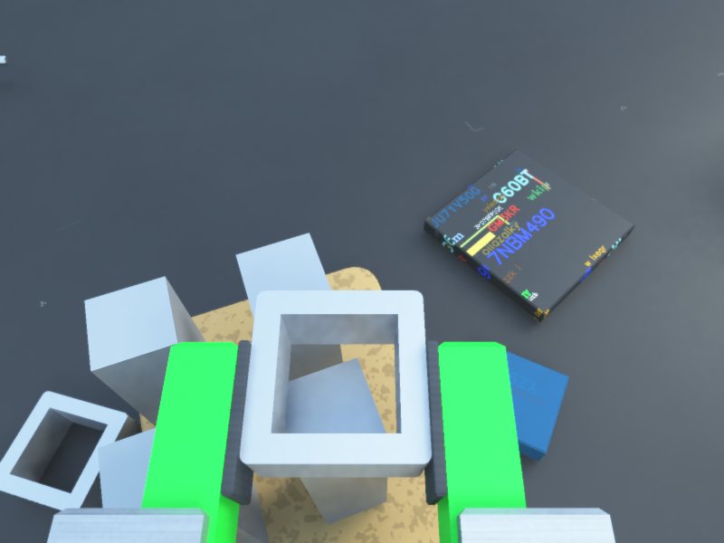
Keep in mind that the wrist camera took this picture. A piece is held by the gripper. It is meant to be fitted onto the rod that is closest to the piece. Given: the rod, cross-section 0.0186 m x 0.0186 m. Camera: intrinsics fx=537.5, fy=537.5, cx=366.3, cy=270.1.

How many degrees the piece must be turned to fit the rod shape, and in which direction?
20.2° counterclockwise

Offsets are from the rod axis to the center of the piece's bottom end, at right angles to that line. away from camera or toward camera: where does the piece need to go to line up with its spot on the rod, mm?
toward camera, 2 mm

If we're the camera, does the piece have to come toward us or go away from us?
toward us

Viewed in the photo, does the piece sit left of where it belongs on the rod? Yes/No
No

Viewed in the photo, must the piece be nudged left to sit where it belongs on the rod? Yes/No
Yes

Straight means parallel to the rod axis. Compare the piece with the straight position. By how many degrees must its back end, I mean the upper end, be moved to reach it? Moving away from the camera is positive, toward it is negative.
+4.5°

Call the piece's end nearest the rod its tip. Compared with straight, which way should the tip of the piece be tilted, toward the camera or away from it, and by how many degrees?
Toward the camera, 4.5°

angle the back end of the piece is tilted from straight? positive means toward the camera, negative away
+4.5°
